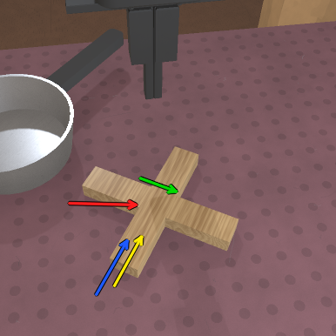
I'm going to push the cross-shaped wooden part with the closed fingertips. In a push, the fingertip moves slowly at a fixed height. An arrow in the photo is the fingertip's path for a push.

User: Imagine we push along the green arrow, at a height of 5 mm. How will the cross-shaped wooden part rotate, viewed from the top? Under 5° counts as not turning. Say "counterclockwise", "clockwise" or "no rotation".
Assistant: clockwise
